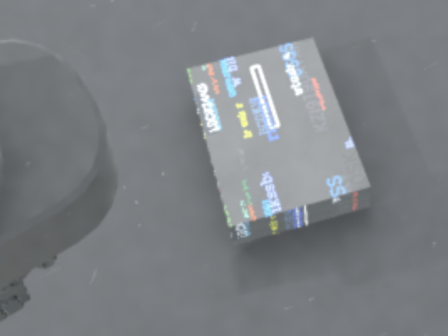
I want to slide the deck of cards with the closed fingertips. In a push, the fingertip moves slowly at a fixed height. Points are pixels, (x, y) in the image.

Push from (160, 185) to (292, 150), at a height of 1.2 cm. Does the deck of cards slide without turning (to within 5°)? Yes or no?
No
